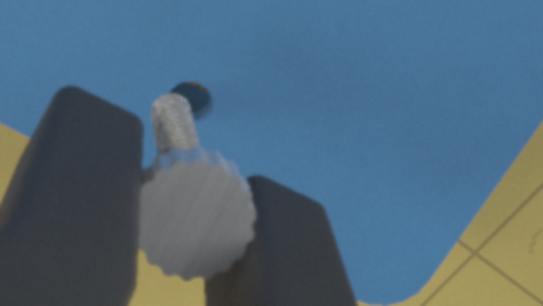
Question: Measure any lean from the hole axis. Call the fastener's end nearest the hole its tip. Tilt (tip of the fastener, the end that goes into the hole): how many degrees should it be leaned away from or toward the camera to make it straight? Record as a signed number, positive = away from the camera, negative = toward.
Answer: -12°
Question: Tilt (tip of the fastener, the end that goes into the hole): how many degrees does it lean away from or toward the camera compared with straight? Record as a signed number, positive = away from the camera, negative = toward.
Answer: 12°
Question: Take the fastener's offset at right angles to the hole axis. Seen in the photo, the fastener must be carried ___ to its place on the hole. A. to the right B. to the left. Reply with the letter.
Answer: A
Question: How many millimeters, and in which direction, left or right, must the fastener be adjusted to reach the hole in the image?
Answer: 1.8 mm, right
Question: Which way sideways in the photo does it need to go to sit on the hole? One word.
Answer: right
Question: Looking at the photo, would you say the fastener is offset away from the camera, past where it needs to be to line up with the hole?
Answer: No
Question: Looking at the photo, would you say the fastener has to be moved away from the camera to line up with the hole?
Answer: Yes
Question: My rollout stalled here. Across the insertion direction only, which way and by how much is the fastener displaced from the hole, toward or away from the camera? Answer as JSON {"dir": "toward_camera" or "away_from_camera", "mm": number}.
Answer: {"dir": "toward_camera", "mm": 1.3}
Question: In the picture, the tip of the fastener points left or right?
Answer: left
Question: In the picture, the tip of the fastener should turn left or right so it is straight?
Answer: right
